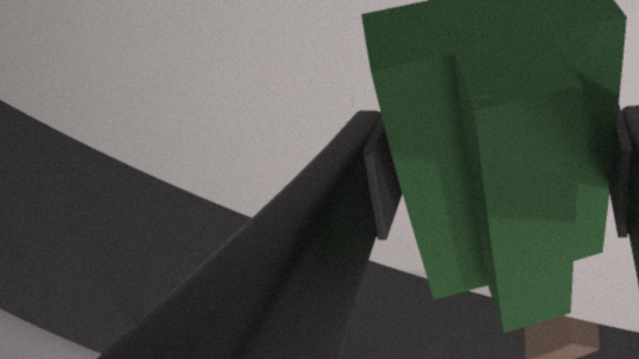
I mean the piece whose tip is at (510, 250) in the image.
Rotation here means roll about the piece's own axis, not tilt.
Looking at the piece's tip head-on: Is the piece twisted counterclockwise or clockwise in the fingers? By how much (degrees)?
clockwise, 17.8°
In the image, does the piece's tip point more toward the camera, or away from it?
away
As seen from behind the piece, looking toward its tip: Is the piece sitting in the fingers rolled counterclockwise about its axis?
yes
